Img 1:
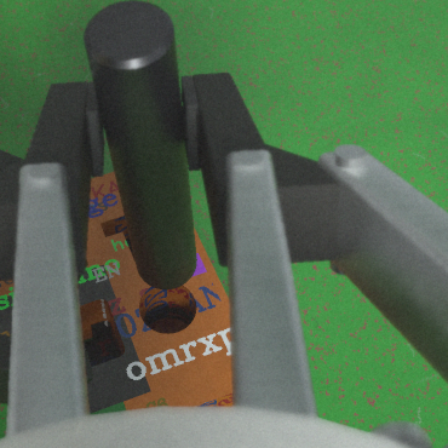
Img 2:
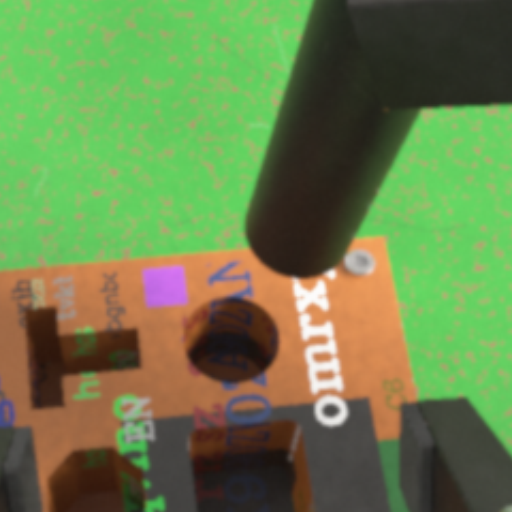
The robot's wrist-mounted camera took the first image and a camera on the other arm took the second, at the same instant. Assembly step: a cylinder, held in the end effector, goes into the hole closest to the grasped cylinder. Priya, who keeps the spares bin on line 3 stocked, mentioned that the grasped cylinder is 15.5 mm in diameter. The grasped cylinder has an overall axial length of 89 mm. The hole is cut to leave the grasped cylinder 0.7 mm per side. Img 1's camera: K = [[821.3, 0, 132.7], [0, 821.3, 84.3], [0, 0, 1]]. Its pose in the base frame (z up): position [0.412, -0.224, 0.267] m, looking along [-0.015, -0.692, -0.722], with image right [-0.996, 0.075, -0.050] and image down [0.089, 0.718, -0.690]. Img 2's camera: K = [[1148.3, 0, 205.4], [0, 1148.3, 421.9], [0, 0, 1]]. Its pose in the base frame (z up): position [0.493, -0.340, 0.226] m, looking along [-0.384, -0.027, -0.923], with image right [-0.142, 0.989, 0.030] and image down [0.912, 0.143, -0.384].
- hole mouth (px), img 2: (231, 339)
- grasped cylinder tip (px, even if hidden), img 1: (166, 262)
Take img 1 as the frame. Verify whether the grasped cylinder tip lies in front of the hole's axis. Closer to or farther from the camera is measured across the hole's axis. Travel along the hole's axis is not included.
yes
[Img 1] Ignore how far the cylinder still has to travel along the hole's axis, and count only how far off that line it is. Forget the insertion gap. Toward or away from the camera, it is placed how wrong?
Too much toward the camera
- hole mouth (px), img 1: (167, 307)
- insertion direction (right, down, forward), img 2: [-0.03, 0.38, 0.92]
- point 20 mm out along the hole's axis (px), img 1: (166, 271)
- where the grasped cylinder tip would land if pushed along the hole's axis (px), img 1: (169, 331)
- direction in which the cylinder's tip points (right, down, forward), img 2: [-0.12, 0.31, 0.94]
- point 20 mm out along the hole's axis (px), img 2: (237, 281)
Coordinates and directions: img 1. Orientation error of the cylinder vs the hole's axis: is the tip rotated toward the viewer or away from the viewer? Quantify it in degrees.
6° away
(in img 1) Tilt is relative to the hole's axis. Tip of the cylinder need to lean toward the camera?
Yes
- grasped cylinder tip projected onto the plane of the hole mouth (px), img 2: (274, 347)
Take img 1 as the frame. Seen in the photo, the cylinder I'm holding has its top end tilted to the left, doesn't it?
Yes
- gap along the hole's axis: 36.7 mm
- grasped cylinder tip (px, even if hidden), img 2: (296, 233)
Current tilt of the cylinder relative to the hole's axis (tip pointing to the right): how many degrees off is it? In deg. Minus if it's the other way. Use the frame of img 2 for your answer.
-6
